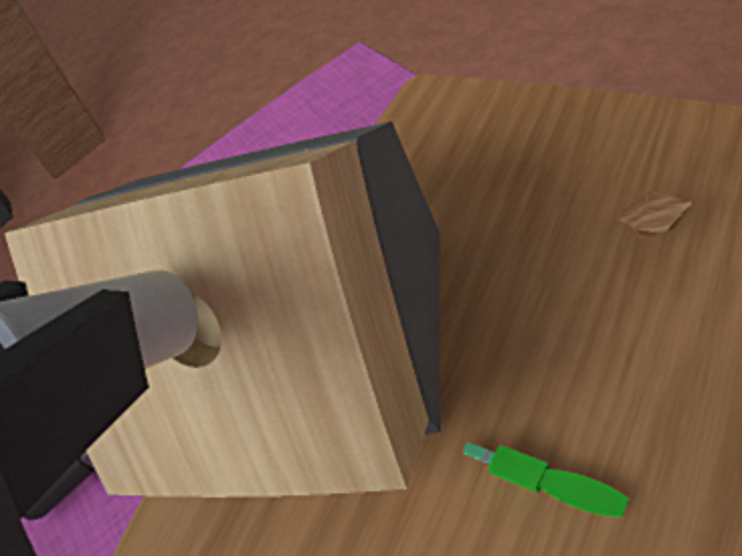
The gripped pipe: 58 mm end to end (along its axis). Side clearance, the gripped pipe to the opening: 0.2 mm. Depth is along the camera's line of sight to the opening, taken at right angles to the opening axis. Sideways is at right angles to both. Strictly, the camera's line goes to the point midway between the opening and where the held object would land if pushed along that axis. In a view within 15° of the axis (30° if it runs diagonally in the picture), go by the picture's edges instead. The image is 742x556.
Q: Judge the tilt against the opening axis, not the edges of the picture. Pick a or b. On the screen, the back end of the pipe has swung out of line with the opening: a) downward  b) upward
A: b
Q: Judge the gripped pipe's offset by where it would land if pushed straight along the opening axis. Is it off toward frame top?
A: Yes
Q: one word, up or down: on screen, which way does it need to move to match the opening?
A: down
